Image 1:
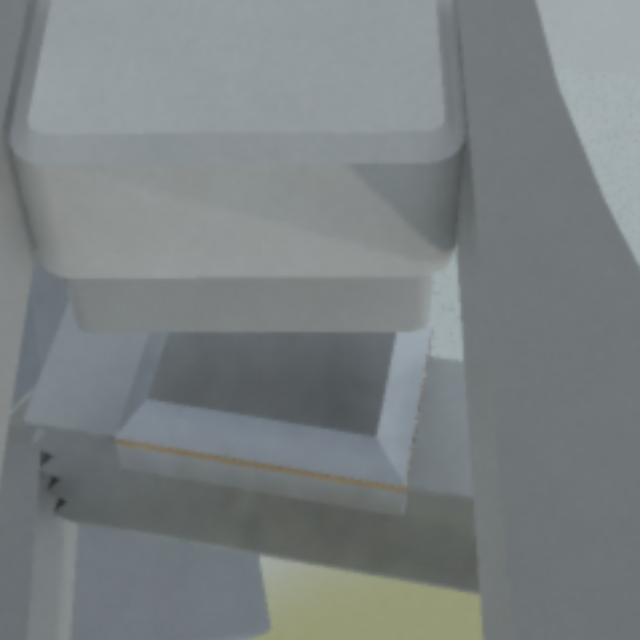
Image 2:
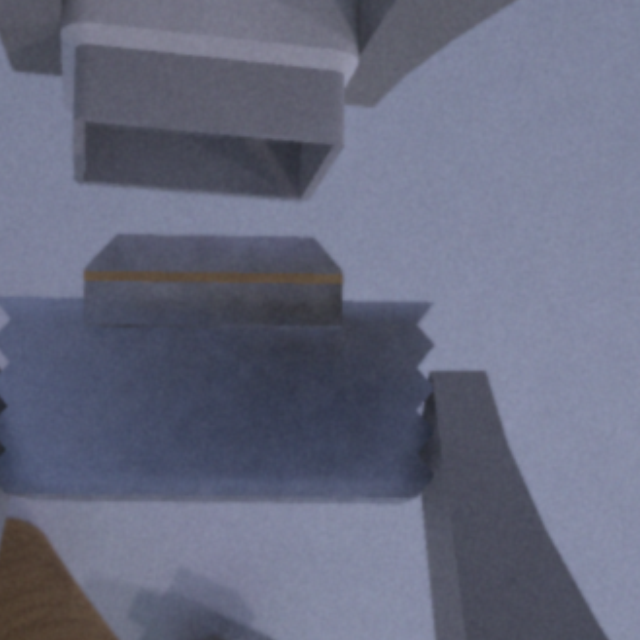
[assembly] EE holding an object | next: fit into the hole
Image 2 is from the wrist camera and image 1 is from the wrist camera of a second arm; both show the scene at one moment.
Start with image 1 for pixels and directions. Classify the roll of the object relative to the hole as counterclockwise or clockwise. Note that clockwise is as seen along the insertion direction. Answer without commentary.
Counterclockwise
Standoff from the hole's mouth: 11.8 mm
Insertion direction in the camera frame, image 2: [0.01, -1.00, 0.09]
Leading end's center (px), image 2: (219, 254)
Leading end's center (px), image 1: (276, 355)
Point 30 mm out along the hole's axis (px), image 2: (198, 422)
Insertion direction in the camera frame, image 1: [-0.01, -0.68, -0.73]
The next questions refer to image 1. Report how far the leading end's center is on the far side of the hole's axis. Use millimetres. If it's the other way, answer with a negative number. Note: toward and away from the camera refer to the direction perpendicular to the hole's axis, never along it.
-4.4
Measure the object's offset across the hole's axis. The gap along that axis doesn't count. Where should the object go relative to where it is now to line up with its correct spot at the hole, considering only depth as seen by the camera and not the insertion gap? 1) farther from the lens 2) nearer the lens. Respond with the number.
1
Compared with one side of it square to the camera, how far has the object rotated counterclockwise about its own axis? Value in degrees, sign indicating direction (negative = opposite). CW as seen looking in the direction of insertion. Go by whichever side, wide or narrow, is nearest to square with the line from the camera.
15
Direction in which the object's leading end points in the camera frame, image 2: [0.01, -1.00, 0.09]
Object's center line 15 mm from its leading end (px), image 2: (217, 388)
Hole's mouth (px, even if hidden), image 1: (255, 236)
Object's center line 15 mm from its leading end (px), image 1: (282, 440)
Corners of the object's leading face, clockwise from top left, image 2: (116, 234), (313, 236), (310, 271), (134, 269)
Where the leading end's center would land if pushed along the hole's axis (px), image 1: (271, 276)
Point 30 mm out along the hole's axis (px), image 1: (269, 419)
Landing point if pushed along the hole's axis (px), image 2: (220, 150)
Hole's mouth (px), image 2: (202, 163)
